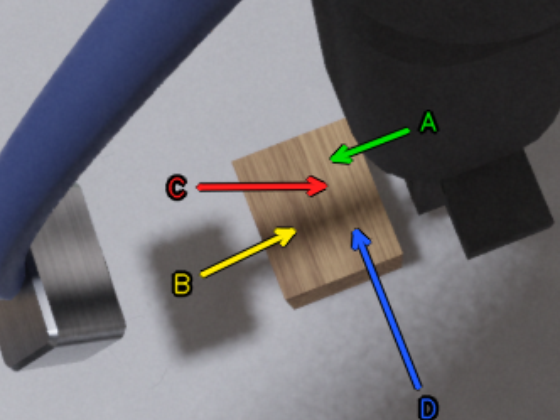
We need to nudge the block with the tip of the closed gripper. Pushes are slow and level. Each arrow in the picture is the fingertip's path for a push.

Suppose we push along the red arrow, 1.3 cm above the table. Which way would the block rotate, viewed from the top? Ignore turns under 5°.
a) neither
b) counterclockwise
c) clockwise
c
